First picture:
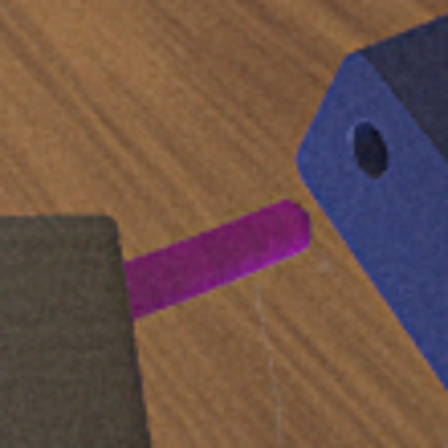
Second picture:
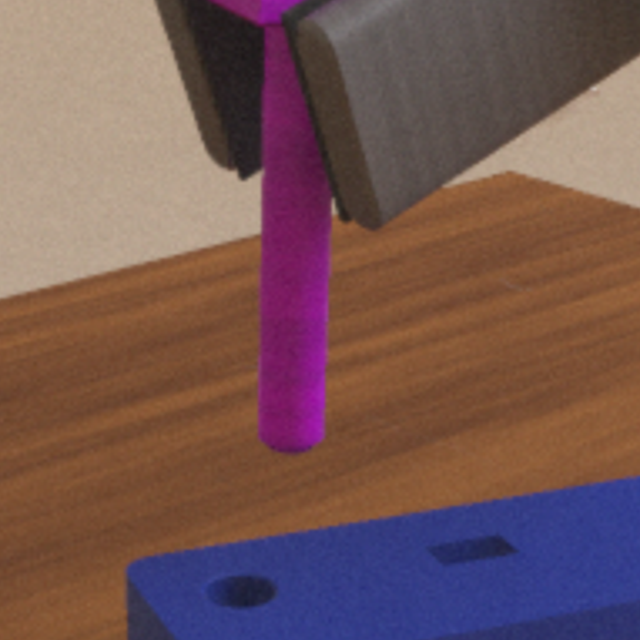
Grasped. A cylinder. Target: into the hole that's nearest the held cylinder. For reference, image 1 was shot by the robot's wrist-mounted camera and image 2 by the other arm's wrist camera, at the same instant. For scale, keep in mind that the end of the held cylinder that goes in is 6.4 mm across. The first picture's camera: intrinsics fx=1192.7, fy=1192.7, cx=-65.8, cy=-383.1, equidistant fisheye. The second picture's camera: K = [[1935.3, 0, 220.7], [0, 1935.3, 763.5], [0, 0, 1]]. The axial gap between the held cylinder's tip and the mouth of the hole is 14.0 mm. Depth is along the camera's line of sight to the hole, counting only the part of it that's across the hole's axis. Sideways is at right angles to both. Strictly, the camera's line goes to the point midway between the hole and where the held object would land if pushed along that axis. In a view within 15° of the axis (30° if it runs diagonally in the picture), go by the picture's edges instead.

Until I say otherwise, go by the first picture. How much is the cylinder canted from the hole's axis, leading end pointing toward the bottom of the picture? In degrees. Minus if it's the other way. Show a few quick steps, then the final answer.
Leading end at [301, 221]
10 mm back along its center line: [224, 253]
If it were straight, that would be at [224, 253]
The difference has a component of 0.0 px toward the top of the picture
At about 8.95 px/mm, that's 0.0 / 8.95 = 0.0 mm
Its rear end leans asin(0.0 / 10) = 0° that way
Answer: 0
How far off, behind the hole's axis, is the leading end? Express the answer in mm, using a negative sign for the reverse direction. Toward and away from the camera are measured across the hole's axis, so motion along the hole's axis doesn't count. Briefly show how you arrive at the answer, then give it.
The first picture: leading end at [301, 221], hole at [368, 149]
The second picture: leading end at [290, 445], hole at [240, 589]
Let g be the gap along the axis, d the offset away from the first picture's camera, and s the offset downward in the first picture
s ≈ 4.6 mm
In the first picture it looks 9.8 mm out along the axis: 0.83 g + 0.55 d - 0.01 s = 9.8
In the second picture it looks 14.0 mm out along the axis: 0.89 g - 0.46 d = 14.0
Solving: g = 14.0 mm, d = -3.3 mm
Answer: -3.3
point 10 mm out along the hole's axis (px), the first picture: [301, 178]
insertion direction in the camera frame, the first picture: [0.93, -0.12, 0.34]
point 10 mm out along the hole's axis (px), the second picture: [241, 497]
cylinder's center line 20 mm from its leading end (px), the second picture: [295, 240]
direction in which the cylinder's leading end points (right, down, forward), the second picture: [-0.01, 0.85, 0.53]
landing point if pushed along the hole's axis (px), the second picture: [286, 575]
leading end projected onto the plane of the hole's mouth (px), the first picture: [397, 177]
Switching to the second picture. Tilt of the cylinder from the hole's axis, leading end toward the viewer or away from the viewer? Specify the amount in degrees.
0 deg
